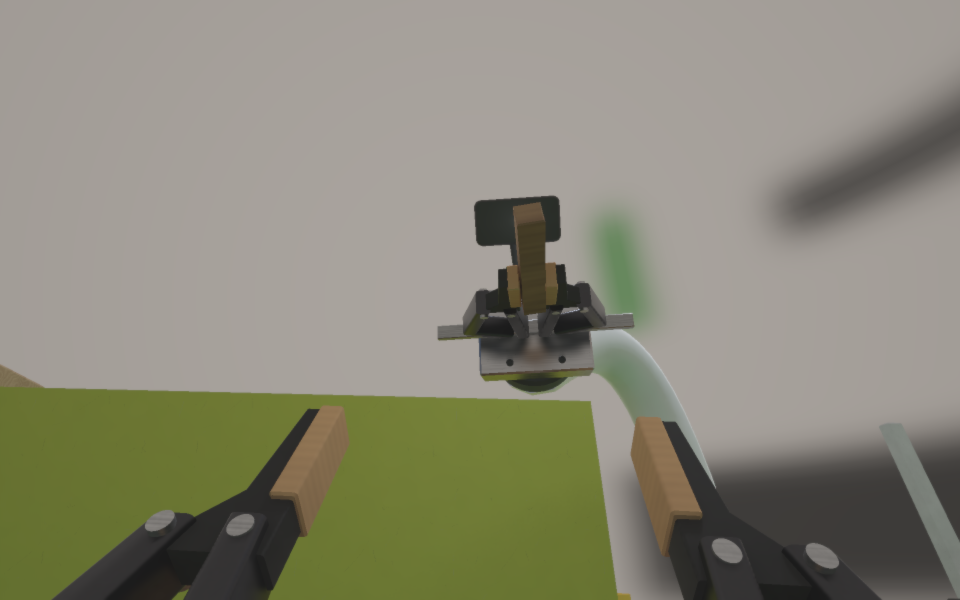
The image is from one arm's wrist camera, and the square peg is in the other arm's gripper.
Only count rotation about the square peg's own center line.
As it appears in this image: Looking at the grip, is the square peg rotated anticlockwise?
Yes
